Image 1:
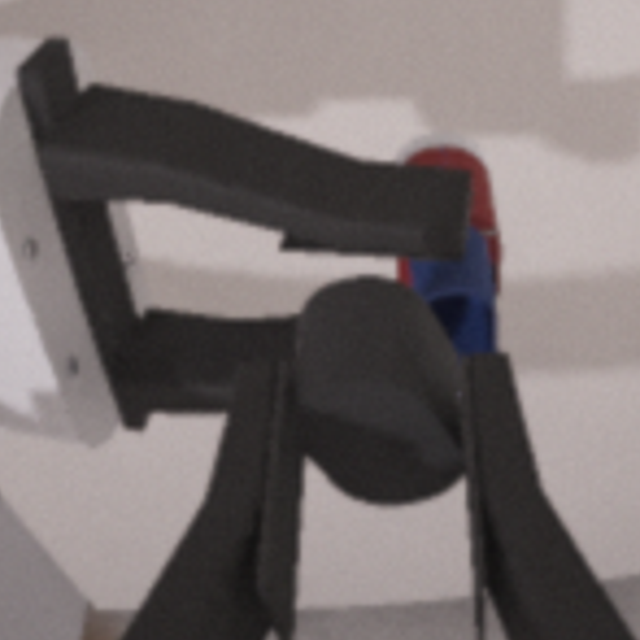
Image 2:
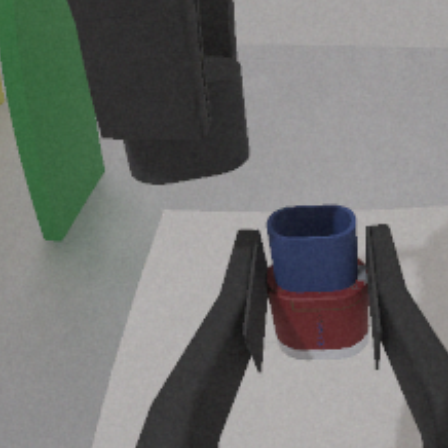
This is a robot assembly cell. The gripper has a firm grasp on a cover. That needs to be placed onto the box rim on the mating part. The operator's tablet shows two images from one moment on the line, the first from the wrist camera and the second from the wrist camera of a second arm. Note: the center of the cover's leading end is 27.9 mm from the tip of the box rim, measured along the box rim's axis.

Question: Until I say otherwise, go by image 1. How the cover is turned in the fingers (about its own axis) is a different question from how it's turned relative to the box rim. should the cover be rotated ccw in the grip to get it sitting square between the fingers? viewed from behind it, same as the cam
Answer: no

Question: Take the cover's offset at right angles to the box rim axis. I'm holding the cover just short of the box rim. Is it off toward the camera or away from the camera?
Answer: It's off toward the camera.

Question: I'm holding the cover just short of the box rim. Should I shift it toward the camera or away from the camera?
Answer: I should shift it away from the camera.

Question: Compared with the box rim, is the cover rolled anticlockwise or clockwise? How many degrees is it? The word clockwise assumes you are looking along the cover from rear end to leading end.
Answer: Anticlockwise, 22°
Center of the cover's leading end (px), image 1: (379, 341)
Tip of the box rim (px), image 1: (455, 336)
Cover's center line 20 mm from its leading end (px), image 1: (379, 440)
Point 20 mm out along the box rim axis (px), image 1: (463, 411)
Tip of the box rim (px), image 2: (311, 221)
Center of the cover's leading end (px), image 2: (189, 159)
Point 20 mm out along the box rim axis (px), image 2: (305, 159)
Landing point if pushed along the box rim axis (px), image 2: (210, 251)
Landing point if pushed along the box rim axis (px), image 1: (379, 233)

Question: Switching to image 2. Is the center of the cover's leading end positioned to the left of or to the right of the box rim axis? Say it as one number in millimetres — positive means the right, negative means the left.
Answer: -29

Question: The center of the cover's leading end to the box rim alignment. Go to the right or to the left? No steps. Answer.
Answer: Right
